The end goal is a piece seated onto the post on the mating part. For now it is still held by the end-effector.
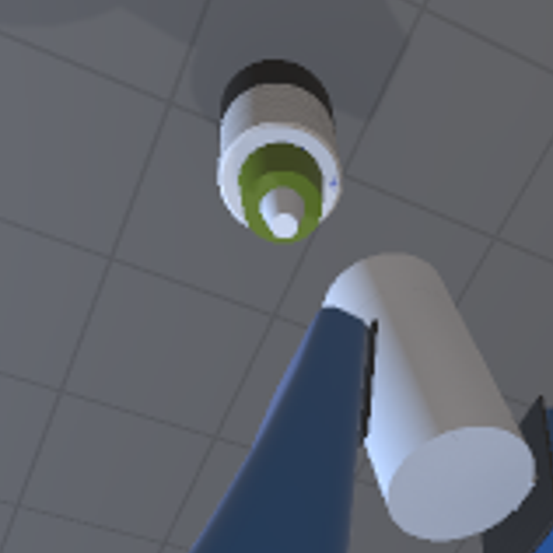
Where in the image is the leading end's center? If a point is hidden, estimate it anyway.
[384, 306]

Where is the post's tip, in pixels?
[284, 226]

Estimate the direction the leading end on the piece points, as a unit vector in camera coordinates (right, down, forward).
[-0.27, -0.64, 0.72]

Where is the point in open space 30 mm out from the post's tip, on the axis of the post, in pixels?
[291, 337]

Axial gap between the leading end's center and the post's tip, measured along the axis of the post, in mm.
23.3 mm

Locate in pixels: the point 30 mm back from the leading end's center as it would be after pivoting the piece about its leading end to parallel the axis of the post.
[413, 450]

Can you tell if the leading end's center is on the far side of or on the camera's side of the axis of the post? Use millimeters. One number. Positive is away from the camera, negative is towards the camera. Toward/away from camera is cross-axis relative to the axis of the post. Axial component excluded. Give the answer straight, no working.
1.4

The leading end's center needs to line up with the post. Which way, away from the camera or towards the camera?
towards

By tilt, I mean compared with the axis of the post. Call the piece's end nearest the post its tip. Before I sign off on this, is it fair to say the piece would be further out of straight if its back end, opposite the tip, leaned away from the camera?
Yes

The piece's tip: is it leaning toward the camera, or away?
toward

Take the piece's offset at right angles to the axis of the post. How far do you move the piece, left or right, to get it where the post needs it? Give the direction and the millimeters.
12.0 mm left

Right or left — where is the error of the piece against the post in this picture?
Right

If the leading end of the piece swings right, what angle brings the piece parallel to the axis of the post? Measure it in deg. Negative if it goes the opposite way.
8

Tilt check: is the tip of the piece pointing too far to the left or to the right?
left
